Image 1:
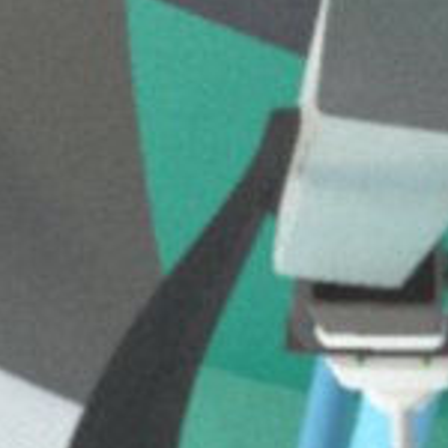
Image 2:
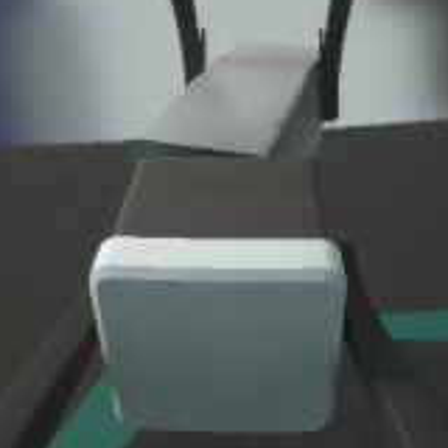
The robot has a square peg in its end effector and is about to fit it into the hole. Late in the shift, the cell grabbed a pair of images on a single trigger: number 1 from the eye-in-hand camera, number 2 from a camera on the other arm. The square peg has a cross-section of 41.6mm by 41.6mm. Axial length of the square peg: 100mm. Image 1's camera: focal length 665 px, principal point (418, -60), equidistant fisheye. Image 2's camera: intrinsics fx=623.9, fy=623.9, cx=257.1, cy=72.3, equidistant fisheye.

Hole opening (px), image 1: (375, 248)
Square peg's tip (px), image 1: (341, 223)
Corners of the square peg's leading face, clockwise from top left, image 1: (286, 160), (403, 177), (402, 287), (273, 273)
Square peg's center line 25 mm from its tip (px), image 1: (355, 193)
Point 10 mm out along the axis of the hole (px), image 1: (373, 237)
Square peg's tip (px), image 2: (197, 207)
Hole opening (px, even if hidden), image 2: (228, 231)
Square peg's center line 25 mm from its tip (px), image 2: (223, 169)
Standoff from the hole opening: 16.2 mm
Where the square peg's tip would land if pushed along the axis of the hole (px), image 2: (192, 238)
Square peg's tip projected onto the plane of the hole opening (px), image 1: (346, 241)

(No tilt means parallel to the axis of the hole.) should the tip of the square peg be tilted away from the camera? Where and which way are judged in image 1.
no

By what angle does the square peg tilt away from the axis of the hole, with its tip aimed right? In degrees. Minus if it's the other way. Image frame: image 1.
-15

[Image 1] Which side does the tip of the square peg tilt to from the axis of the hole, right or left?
Left

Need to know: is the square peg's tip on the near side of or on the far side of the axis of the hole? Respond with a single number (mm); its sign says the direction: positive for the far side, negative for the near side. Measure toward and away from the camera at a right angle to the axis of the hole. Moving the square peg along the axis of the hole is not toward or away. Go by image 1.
4.7

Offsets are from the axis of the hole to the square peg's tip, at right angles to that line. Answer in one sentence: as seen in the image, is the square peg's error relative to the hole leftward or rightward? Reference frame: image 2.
Its error is leftward.

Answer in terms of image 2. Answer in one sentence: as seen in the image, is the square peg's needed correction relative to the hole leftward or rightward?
Its needed correction is rightward.
